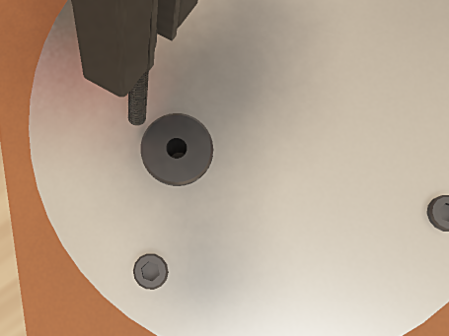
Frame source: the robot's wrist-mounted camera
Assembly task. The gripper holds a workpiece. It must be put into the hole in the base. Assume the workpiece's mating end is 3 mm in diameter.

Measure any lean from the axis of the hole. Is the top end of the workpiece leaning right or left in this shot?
Right.
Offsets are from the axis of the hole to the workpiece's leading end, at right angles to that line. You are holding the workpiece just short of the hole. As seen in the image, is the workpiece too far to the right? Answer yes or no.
No
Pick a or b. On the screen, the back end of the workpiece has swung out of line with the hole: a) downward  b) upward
b
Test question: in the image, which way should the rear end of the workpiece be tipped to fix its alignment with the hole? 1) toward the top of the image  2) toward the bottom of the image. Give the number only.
2
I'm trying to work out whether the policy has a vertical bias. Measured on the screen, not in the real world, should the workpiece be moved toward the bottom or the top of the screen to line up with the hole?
Bottom
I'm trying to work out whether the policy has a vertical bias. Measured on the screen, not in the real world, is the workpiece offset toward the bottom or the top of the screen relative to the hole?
Top
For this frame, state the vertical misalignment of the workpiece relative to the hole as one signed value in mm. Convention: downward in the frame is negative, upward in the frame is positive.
+4.2 mm
